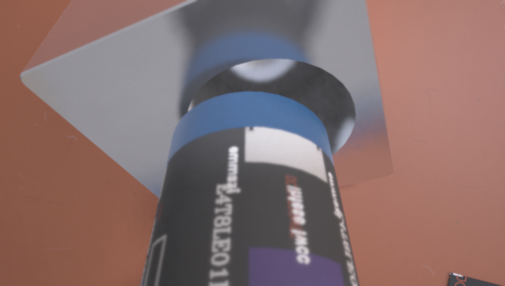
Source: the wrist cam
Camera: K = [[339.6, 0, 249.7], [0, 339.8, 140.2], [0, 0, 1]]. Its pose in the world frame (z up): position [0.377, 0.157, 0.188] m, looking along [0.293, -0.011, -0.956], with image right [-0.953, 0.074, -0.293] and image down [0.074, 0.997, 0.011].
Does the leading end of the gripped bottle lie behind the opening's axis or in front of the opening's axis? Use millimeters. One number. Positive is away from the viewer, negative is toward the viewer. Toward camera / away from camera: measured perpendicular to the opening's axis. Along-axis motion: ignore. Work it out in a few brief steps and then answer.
Leading end at (250, 147), opening at (270, 128)
Gap along the axis ≈ 6.2 mm
Pushed straight in, it lands at (250, 133)
Its miss has a component of 4.5 px away from the viewer
Scale that way ≈ 2.0 px/mm
Offset = 4.5 / 2.0 = 2.2 mm
Final answer: 2.2
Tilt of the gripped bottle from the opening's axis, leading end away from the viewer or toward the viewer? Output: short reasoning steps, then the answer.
If it were straight, the gripped bottle would be seen about 50° from end-on
It's seen about 48° from end-on
Its rear end leans 50 - 48 = 2° toward the viewer, so its leading end points away from the viewer
Final answer: away
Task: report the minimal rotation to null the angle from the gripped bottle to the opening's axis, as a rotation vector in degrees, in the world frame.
[-2, 0, 0]
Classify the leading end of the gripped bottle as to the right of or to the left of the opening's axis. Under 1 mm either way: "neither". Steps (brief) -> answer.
Leading end at (250, 147), opening at (270, 128)
Gap along the axis ≈ 6.2 mm
Pushed straight in, it lands at (250, 133)
Its miss has a component of 20.8 px to the left
Scale that way ≈ 2.95 px/mm
Offset = 20.8 / 2.95 = 7.1 mm
Final answer: left
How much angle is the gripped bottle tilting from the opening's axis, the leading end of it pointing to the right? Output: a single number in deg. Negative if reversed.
0
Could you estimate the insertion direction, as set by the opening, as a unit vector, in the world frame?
[0.15, -0.76, -0.63]
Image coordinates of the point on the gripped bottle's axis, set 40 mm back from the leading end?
(250, 267)
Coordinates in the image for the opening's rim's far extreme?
(270, 176)
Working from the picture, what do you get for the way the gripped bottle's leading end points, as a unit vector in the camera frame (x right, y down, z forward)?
[0.00, -0.74, 0.68]
